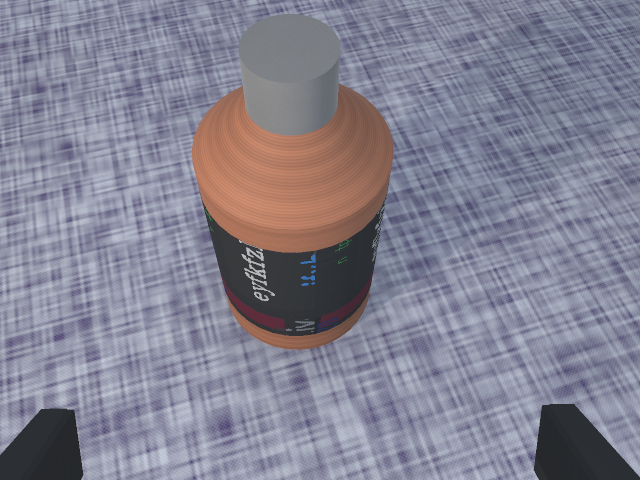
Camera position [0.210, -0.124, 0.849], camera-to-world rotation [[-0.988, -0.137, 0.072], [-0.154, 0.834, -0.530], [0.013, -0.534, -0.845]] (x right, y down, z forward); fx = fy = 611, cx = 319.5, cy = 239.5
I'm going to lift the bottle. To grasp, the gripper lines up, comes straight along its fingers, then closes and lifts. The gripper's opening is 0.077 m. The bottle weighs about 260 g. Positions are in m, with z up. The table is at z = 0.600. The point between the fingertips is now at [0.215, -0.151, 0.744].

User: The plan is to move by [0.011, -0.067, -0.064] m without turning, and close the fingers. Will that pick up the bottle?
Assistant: No
